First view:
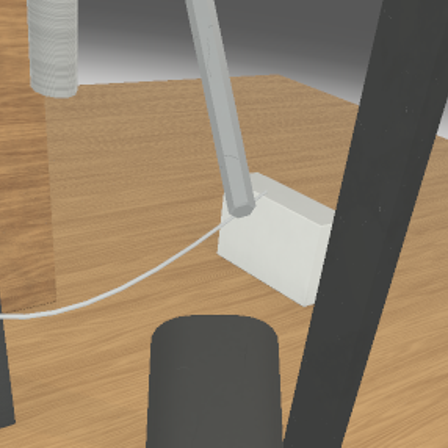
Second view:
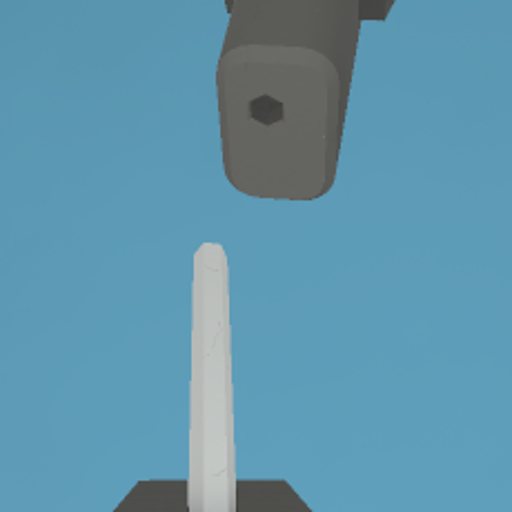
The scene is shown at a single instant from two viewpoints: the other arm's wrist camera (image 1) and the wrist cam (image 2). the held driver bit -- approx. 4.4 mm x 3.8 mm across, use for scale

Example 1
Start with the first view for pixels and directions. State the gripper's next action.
Tilt the held driver bit's rear end 11° to the right and 22° away from the viewer, pivoting on its leading end. Twist it 19° clockwise, as seen from its rear end. Shift the held driver bit 3 mm to the left. Then slide it straight in.
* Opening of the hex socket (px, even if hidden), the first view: (224, 355)
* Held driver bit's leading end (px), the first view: (242, 211)
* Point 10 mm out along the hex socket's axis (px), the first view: (224, 300)
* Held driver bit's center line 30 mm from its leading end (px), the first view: (204, 26)
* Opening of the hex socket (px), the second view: (266, 112)
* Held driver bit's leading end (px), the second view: (210, 256)
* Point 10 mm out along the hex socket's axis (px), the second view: (255, 162)
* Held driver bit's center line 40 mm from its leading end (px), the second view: (211, 435)
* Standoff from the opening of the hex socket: 28 mm
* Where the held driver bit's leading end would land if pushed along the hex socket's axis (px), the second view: (245, 108)
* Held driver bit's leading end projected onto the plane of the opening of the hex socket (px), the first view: (245, 353)

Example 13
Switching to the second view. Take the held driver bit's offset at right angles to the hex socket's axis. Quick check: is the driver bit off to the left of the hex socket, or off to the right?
It's off to the left.

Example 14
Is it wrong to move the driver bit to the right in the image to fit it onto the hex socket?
No

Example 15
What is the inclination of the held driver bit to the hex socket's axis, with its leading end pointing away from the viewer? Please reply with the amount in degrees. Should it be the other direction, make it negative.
24

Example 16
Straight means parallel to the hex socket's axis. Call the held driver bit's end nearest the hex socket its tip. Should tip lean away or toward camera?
toward
